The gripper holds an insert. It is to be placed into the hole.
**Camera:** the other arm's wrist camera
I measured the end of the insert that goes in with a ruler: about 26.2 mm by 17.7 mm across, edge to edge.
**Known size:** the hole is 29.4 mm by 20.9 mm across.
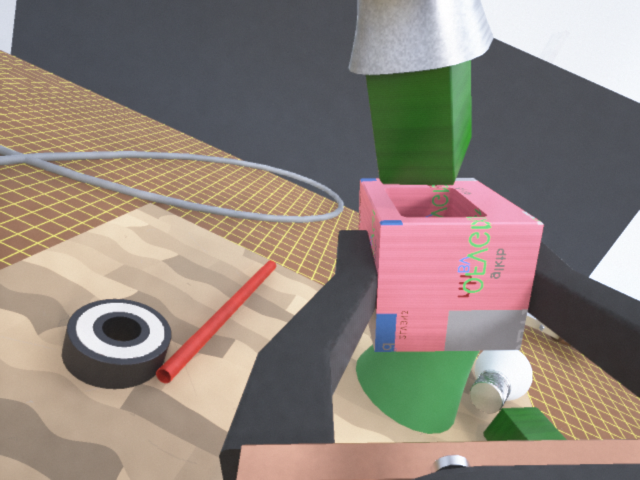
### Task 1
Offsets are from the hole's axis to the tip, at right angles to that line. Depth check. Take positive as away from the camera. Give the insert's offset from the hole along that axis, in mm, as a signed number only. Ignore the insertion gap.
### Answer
-2.7
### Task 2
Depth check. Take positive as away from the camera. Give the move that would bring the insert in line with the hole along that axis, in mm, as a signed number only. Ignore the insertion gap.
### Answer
+2.7
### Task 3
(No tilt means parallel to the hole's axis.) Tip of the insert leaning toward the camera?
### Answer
No
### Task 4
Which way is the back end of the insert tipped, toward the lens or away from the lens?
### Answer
Toward the lens
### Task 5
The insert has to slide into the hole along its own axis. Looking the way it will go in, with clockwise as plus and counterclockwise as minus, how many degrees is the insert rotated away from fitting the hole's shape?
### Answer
+26°
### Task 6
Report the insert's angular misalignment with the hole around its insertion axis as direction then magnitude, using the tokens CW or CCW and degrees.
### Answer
CW 26
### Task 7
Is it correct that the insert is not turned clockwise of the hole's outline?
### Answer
No
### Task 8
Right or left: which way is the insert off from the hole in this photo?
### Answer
It's off to the left.
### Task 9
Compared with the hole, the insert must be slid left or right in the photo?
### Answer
Right
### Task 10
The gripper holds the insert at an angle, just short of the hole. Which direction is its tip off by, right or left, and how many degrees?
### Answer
Right, 8 degrees
